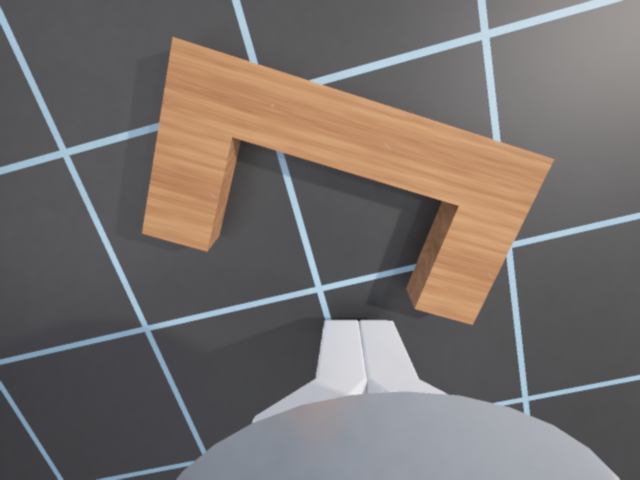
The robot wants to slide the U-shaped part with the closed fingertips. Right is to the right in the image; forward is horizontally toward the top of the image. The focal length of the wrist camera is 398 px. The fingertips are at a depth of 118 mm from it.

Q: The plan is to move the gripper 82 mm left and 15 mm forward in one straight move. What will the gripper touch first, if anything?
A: Nothing
